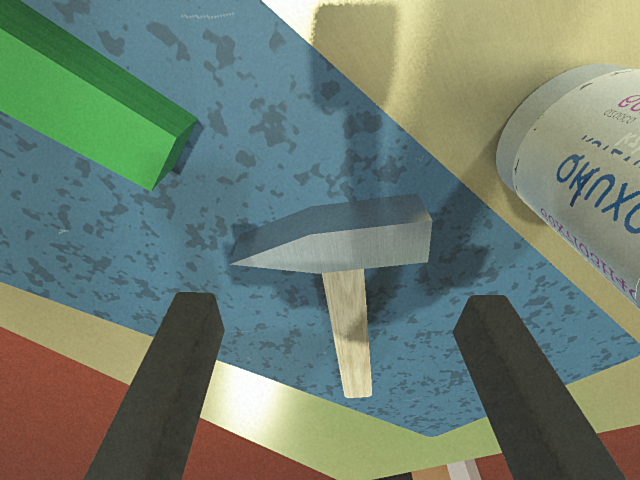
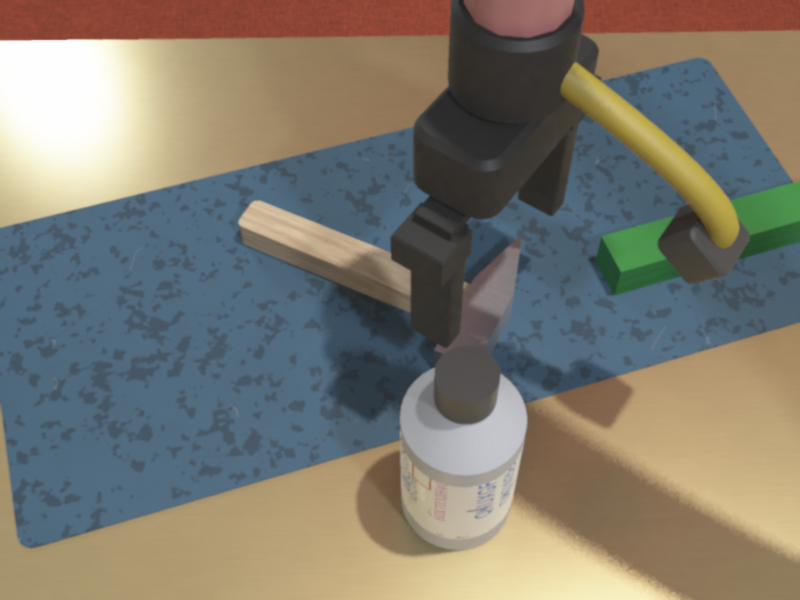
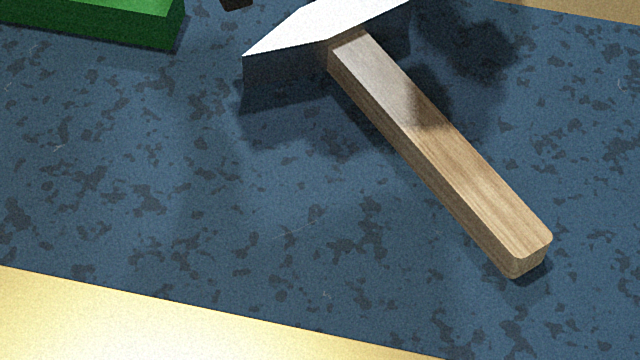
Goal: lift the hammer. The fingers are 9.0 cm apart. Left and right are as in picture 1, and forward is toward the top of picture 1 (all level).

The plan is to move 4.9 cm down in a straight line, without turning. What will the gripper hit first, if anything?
The hammer
